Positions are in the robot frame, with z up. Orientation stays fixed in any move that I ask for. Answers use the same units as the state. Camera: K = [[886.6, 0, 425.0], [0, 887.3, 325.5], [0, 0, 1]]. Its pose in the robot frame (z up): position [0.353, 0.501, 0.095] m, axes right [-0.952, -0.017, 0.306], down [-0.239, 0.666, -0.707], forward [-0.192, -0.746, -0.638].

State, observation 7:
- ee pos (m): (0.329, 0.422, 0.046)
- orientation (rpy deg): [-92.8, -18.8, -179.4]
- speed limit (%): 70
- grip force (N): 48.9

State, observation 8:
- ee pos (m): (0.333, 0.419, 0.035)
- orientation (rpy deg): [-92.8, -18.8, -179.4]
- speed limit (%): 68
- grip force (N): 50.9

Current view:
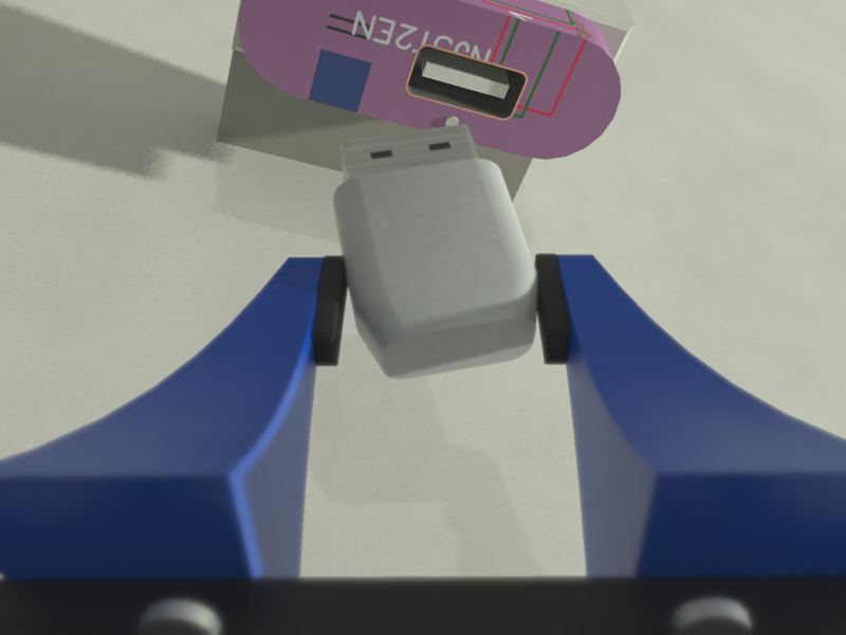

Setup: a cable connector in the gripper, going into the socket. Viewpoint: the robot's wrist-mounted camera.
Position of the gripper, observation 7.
(0.329, 0.422, 0.046)
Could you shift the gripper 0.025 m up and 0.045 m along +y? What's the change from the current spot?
(0.000, 0.045, 0.025)
